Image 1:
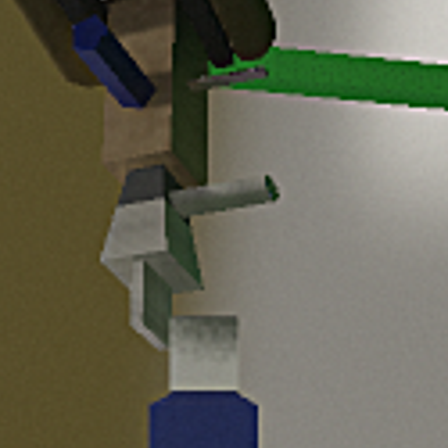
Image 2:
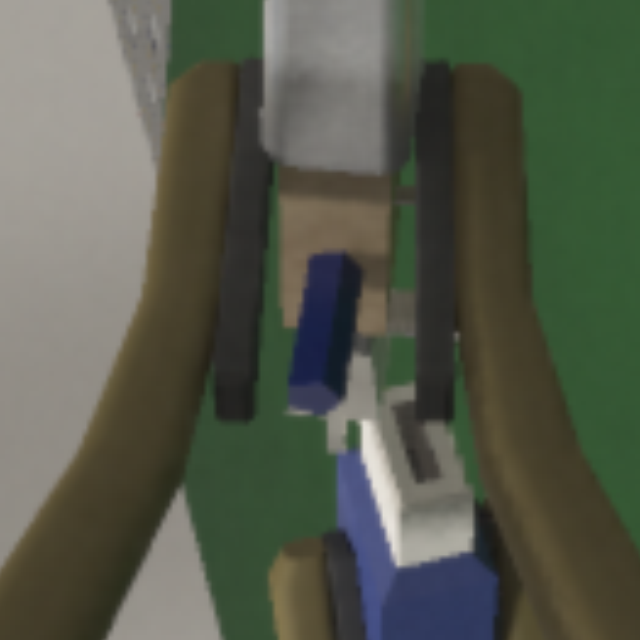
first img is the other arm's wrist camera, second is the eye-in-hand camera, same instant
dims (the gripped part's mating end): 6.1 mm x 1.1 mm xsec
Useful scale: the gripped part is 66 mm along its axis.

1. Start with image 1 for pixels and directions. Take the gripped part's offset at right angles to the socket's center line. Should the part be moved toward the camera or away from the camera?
toward the camera
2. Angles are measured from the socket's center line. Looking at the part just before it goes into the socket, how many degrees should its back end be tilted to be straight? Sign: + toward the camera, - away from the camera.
-3°
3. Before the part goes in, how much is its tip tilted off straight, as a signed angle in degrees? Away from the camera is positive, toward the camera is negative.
+3°
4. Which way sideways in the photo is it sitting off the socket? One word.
left
